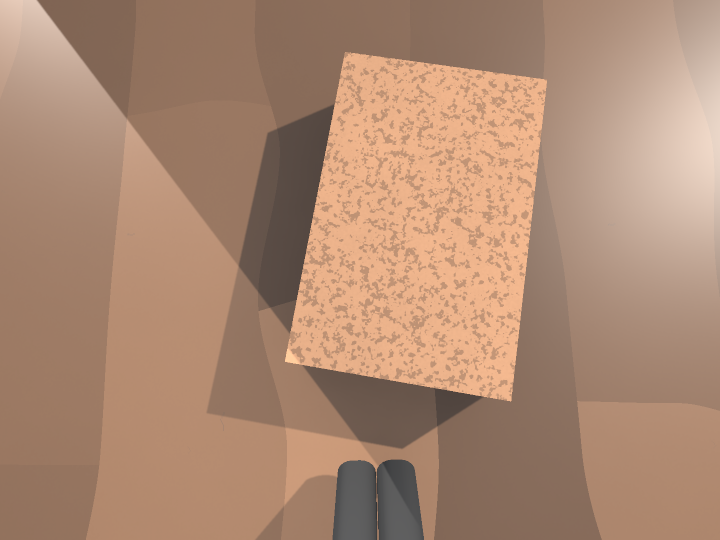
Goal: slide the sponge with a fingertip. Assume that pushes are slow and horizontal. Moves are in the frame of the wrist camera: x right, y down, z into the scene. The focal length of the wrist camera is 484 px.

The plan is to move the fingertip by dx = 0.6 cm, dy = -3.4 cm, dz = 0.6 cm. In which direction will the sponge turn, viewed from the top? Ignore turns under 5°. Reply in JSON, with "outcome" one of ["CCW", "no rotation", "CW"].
{"outcome": "no rotation"}

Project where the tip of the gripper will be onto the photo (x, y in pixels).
(395, 350)

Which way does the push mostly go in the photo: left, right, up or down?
up

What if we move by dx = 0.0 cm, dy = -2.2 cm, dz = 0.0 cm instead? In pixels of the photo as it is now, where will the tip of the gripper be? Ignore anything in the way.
(376, 396)

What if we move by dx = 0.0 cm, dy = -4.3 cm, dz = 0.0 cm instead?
(376, 325)

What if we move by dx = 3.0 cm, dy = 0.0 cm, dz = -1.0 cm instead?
(485, 483)
